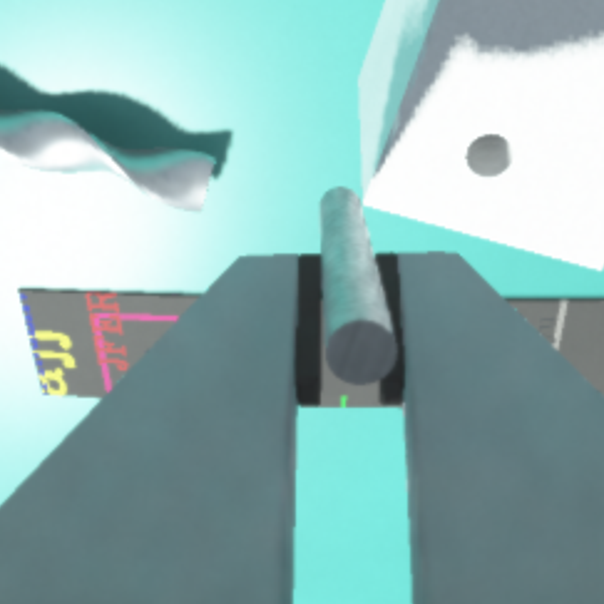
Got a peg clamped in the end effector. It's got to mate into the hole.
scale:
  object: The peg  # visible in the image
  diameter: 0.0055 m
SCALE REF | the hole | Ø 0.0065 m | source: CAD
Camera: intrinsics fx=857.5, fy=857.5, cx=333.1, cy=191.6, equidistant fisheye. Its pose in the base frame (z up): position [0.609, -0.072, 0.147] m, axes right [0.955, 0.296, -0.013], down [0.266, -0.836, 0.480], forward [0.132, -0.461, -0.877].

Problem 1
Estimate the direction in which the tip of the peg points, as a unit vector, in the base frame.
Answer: [0.04, -0.27, -0.96]

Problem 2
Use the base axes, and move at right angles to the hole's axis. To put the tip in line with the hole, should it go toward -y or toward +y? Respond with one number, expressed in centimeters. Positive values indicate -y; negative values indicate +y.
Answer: -1.07

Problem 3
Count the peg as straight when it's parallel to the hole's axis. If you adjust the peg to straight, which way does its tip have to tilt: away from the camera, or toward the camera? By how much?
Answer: Toward the camera, 15 degrees

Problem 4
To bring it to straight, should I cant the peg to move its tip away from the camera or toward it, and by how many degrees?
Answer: Tip toward the camera, 15°

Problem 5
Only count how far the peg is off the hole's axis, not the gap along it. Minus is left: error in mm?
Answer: -20.1 mm

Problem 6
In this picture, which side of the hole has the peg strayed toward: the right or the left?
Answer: It has strayed toward the left.

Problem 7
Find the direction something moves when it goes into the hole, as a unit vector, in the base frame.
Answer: [0.00, 0.00, -1.00]

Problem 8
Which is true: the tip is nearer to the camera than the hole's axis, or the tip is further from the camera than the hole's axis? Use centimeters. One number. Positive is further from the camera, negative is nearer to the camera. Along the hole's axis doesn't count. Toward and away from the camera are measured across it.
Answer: +0.16

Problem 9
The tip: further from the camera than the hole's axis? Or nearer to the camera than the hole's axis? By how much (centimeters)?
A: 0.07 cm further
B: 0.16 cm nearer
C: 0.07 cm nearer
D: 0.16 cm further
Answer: D

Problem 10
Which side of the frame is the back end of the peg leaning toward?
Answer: Right

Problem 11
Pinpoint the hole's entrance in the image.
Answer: (489,155)

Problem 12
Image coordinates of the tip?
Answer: (340,207)

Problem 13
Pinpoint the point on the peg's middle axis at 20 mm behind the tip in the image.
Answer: (346,253)

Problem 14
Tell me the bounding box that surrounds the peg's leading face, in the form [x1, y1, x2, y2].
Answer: [318, 186, 361, 228]

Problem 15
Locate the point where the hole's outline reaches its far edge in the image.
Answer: (491,177)

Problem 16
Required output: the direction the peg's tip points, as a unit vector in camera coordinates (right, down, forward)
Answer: [-0.03, -0.22, 0.97]

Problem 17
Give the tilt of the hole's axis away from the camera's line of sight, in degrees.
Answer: 28°

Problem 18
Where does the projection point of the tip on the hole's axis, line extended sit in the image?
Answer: (495,172)

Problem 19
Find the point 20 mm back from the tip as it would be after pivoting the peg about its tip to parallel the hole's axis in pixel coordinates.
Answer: (339,299)

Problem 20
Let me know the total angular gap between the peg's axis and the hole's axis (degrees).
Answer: 16°
